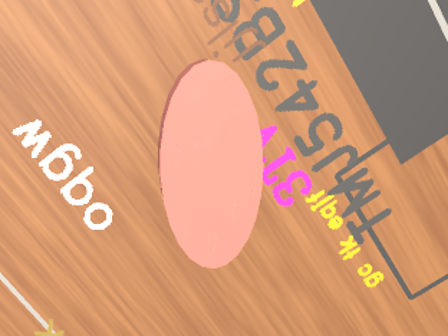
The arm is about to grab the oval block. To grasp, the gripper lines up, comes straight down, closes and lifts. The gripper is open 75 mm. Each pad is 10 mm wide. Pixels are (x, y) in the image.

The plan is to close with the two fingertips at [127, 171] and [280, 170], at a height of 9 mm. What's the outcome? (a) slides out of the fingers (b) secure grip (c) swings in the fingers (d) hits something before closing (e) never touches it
b
